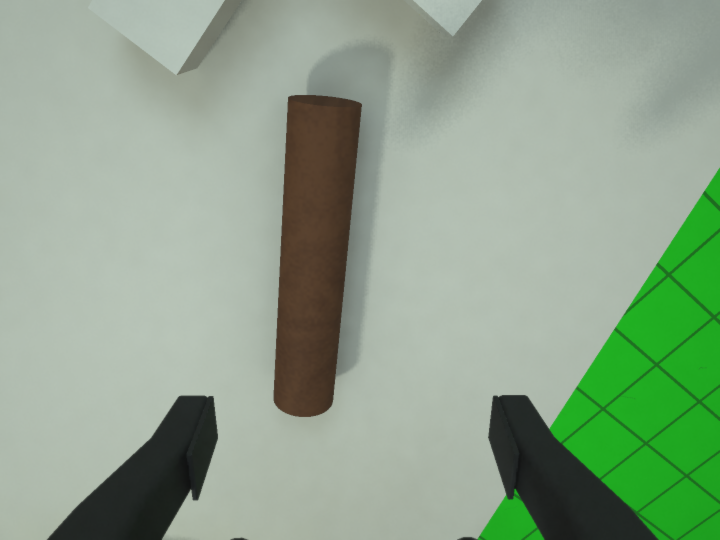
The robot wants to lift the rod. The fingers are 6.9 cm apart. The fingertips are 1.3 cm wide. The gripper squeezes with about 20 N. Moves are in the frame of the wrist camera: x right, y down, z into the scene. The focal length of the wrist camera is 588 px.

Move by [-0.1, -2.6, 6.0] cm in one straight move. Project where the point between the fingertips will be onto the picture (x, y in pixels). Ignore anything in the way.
[353, 300]

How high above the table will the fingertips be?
2.1 cm

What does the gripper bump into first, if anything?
Nothing

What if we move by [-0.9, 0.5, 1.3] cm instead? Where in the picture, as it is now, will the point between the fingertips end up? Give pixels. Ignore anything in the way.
[321, 421]

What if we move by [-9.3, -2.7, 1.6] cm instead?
[20, 303]

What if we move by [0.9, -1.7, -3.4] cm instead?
[399, 371]

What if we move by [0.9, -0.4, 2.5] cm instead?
[384, 383]

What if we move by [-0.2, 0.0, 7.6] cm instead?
[349, 366]

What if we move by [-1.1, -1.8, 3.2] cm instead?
[319, 330]
